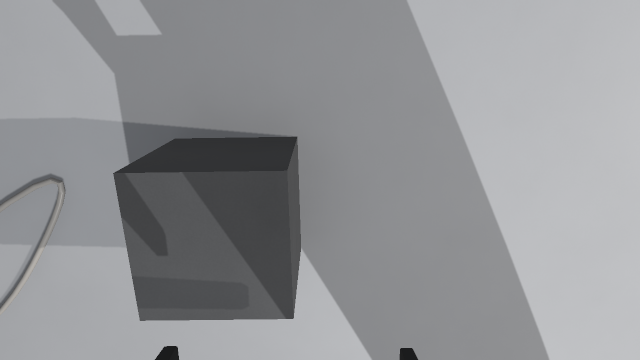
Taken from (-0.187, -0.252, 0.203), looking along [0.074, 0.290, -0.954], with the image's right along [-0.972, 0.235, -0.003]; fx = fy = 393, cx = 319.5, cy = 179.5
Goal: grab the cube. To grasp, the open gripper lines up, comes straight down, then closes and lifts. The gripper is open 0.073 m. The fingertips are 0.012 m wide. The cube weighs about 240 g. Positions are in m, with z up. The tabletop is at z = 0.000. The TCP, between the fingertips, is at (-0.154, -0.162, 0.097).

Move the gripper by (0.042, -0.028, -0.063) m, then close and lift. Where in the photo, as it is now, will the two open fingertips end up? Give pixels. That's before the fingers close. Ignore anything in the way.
(121, 228) and (276, 230)

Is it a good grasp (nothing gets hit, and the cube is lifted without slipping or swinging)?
No.

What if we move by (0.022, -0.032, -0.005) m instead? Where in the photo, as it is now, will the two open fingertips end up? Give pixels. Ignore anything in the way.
(85, 281) and (311, 283)

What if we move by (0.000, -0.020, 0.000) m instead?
(157, 308) and (388, 309)

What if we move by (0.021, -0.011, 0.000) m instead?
(106, 343) and (329, 345)

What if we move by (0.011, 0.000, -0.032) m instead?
(179, 306) and (357, 308)

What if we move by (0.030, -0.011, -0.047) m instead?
(143, 273) and (307, 274)
